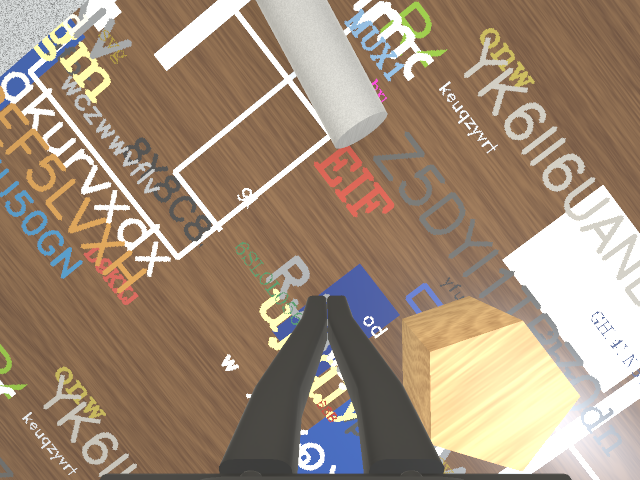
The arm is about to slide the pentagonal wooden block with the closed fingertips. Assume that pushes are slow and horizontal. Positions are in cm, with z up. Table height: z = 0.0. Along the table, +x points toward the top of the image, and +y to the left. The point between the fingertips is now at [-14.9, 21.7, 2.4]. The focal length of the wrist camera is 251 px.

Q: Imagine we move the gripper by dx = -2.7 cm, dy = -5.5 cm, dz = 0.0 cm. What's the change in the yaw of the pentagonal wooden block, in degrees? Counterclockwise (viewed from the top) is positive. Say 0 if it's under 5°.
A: 0

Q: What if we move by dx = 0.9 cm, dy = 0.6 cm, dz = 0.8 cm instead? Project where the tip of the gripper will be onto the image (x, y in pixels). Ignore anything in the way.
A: [314, 294]

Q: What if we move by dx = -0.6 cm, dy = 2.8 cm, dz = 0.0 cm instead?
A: [273, 320]
